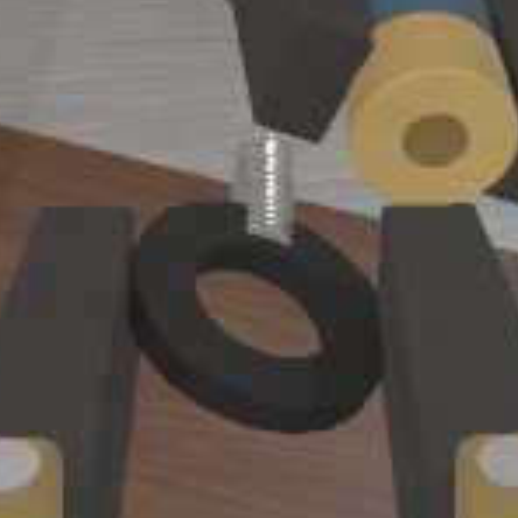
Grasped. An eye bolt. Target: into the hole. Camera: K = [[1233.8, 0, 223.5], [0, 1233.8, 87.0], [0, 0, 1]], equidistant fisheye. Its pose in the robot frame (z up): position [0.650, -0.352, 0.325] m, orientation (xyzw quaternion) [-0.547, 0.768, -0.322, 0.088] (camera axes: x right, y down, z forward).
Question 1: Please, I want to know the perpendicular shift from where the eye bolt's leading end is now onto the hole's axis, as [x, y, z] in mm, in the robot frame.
[-8.3, -16.5, 1.7]
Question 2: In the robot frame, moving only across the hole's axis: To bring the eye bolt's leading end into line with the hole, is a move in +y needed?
No
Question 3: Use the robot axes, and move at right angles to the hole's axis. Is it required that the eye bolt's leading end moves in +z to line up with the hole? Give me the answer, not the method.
Yes
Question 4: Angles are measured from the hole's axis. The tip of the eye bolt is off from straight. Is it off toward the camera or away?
away
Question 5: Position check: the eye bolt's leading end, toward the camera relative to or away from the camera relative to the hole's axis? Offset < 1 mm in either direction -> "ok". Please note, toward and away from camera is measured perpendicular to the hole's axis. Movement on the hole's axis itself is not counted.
Toward
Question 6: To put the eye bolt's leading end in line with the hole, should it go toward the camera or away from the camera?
Away
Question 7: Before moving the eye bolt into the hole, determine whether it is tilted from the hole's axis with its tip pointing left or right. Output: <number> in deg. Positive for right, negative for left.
1.3
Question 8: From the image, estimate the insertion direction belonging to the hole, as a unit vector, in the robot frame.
[0.84, -0.45, -0.30]
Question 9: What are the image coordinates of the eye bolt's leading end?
x=263, y=154
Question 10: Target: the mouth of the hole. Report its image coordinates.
x=435, y=142
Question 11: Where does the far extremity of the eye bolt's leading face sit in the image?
x=267, y=177
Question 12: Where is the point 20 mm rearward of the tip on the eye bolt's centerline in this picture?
x=259, y=289
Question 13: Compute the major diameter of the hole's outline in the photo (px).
67
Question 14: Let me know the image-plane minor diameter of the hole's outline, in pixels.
53
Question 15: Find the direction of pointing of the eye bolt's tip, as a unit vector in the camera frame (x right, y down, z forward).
[0.04, -0.54, 0.84]
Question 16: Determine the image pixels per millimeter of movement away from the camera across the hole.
7.5
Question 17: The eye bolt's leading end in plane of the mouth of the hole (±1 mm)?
No
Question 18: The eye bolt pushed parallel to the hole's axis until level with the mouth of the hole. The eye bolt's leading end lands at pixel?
x=263, y=122
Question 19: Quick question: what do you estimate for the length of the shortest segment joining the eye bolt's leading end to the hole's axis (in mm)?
19
